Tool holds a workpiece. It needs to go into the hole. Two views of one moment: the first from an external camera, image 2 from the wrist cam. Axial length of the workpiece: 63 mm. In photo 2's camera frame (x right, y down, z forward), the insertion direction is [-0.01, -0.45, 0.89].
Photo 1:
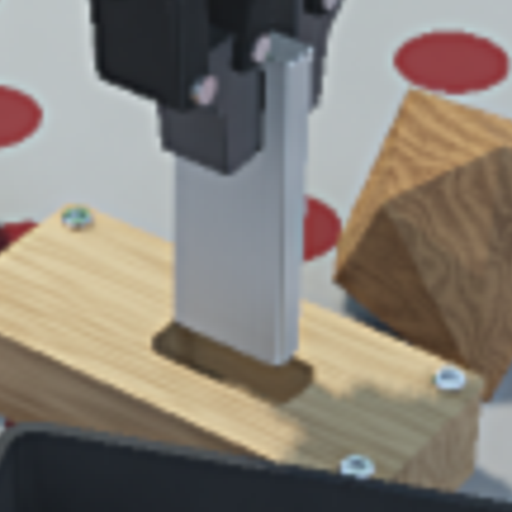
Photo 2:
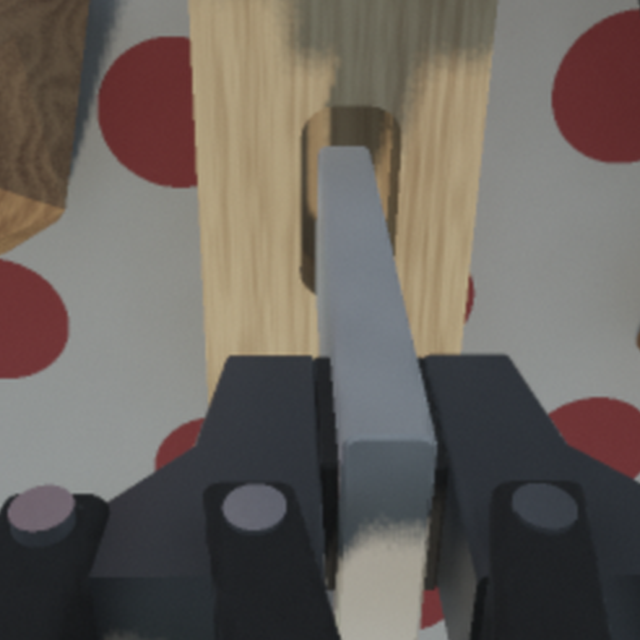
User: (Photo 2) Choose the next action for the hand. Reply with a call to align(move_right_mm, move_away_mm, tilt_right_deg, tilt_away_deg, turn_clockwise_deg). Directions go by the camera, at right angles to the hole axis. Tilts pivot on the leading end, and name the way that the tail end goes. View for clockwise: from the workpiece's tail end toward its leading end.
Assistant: align(1.4, -0.3, 0, 0, 0)
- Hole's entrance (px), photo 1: [232, 358]
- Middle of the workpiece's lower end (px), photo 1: [235, 335]
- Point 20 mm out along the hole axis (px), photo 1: [235, 270]
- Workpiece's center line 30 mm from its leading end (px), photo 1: [238, 197]
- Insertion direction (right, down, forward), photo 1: [-0.01, 0.71, 0.70]
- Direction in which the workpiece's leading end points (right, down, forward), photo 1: [-0.01, 0.71, 0.70]
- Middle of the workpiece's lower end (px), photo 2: [341, 223]
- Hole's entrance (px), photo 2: [349, 207]
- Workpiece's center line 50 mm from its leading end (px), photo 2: [370, 450]
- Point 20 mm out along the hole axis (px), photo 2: [359, 271]
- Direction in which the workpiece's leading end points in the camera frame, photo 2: [0.00, -0.45, 0.89]
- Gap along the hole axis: 4.4 mm
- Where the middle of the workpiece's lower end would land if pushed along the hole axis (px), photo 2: [340, 210]
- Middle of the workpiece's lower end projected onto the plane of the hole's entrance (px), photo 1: [234, 354]

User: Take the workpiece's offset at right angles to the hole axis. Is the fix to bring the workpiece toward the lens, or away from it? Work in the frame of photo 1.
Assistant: Toward the lens, 1.4 mm.

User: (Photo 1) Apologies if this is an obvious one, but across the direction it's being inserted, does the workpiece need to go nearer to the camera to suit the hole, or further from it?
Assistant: nearer
